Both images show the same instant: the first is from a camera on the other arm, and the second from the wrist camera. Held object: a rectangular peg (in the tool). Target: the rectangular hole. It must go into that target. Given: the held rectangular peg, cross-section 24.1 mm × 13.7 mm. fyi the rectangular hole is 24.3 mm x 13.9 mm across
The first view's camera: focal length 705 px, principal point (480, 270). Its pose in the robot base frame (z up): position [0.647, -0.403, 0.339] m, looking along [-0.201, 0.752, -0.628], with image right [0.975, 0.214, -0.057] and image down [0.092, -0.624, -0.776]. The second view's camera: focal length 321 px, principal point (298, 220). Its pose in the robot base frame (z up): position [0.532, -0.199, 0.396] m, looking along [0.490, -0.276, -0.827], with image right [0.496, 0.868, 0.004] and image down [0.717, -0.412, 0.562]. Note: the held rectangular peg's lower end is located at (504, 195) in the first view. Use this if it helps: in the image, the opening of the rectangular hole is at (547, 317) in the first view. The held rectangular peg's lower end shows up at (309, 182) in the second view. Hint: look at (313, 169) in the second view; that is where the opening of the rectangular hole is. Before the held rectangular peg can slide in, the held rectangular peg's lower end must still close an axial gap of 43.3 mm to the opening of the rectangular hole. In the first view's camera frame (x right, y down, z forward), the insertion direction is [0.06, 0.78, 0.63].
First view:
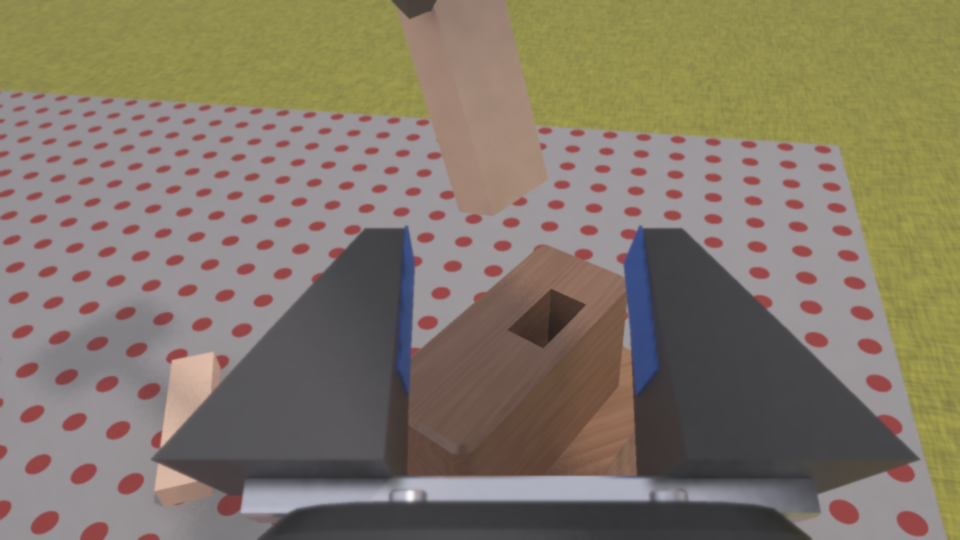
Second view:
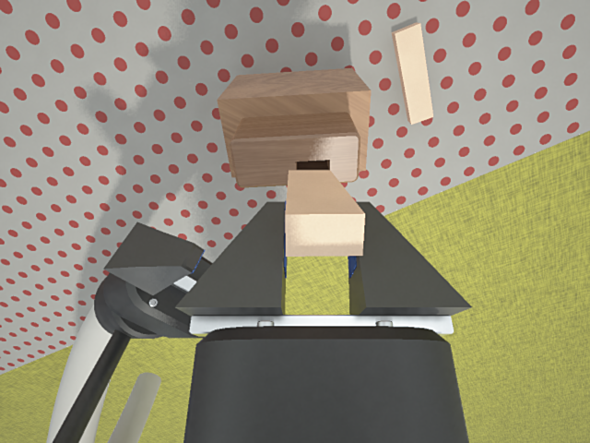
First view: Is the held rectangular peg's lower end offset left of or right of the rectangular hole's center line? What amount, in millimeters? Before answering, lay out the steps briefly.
Tip at (504, 195), rectangular hole at (547, 317)
Gap along the axis ≈ 43.3 mm
Pushed straight in, it lands at (508, 307)
Its miss has a component of 38.3 px left
Scale that way ≈ 3.11 px/mm
Offset = 38.3 / 3.11 = 12.3 mm
Answer: 12.3 mm left
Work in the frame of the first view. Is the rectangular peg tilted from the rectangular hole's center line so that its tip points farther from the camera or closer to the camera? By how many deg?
12° closer
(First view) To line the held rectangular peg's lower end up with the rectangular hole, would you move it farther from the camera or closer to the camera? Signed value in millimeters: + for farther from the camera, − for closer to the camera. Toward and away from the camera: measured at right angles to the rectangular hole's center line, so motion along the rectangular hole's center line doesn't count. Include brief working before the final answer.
The first view: tip at (504, 195), rectangular hole at (547, 317)
The second view: tip at (309, 182), rectangular hole at (313, 169)
Let g be the gap along the axis, d the offset away from the first view's camera, and s the offset to the right in the first view
s ≈ -12.3 mm
In the first view it looks 34.6 mm out along the axis: 0.73 g + 0.68 d + 0.03 s = 34.6
In the second view it looks 6.9 mm out along the axis: 0.43 g - 0.5 d + 0.76 s = 6.9
Solving: g = 43.4 mm, d = 4.8 mm
Answer: -4.8
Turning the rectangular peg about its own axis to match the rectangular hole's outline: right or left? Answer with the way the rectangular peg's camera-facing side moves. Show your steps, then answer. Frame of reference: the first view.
Across its tip, its midline runs from (475, 214) to (530, 178)
Matched to the rectangular hole, that would run from (477, 214) to (529, 178)
So it's rolled about 3° left
Answer: Right
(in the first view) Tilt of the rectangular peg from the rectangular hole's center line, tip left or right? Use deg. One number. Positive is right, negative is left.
13
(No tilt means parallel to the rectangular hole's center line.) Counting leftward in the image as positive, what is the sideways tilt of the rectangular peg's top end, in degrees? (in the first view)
13°
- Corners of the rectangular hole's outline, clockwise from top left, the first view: (506, 329), (551, 288), (586, 304), (543, 348)
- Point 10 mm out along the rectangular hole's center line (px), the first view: (547, 293)
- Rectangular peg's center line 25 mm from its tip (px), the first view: (481, 111)
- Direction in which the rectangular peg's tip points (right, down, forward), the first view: [0.26, 0.86, 0.43]
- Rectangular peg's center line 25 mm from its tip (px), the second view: (311, 190)
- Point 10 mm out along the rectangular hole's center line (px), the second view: (313, 175)
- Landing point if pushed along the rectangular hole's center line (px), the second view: (307, 153)
